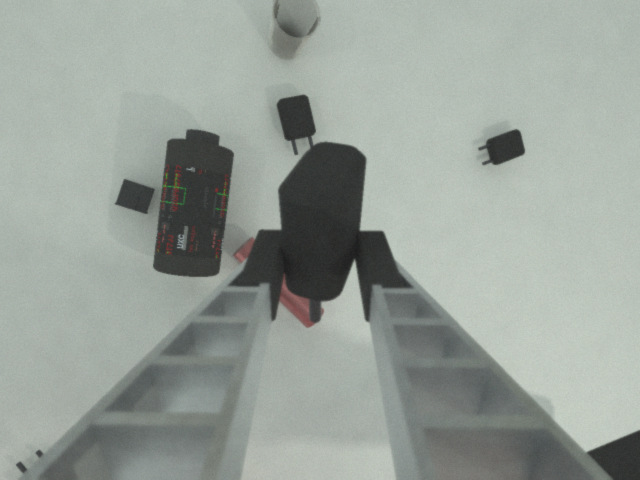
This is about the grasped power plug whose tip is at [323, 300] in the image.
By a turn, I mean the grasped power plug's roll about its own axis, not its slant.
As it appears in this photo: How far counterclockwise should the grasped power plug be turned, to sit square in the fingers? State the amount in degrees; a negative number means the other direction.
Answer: 18
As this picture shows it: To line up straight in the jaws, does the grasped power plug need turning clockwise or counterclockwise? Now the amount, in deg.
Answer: counterclockwise, 18°
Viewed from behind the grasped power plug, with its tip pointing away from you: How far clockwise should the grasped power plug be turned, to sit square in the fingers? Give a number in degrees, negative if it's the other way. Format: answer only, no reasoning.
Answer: -18
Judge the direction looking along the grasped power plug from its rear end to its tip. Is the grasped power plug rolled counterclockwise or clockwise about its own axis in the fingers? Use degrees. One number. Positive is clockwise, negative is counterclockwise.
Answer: 18
